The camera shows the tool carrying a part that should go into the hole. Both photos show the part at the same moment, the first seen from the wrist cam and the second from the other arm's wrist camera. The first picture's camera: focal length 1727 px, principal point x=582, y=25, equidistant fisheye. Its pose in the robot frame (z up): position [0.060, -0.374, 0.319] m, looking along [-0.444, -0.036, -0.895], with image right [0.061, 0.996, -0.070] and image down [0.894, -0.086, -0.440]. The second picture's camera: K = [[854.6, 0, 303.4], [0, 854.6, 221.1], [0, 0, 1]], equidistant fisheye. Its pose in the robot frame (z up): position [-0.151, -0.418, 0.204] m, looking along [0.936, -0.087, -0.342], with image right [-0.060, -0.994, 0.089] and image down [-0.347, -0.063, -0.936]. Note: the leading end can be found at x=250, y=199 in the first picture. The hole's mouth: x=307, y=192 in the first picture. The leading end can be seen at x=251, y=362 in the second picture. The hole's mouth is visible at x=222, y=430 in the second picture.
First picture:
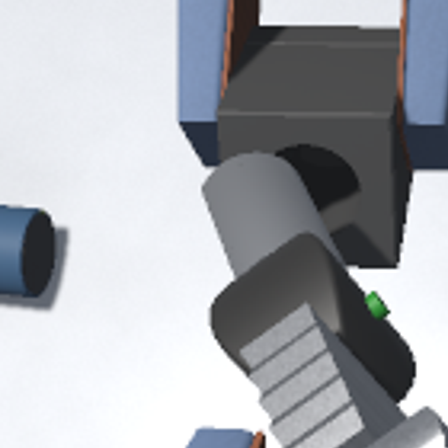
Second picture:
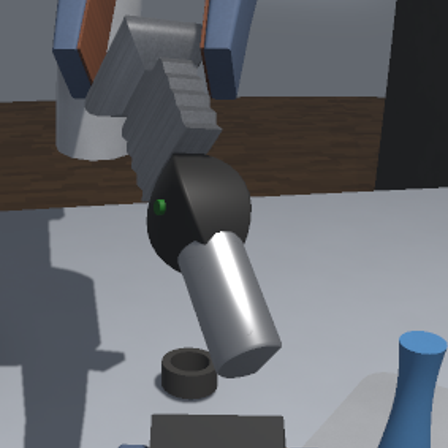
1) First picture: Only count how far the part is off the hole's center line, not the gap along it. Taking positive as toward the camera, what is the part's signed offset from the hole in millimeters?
+3.0 mm
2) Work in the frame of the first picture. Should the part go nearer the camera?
No
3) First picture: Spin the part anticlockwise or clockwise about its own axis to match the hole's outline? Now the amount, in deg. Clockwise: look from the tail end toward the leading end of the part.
31.3° clockwise
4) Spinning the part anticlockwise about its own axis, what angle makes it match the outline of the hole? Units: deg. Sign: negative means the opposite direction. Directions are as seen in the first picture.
-31.3
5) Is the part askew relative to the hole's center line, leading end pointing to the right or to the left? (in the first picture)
left
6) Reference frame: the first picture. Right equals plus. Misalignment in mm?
-6.6 mm
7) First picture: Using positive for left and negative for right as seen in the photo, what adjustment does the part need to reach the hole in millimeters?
-6.6 mm
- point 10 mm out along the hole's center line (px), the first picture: x=297, y=230
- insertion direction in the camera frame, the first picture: [-0.01, -0.38, 0.93]
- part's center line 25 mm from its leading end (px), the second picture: x=209, y=247
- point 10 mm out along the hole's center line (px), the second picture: x=224, y=378
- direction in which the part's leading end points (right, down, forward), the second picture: [0.35, 0.82, -0.45]
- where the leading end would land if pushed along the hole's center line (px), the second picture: x=250, y=423
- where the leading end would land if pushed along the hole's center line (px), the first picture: x=265, y=157
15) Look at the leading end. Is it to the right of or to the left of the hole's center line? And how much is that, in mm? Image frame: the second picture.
4.9 mm right
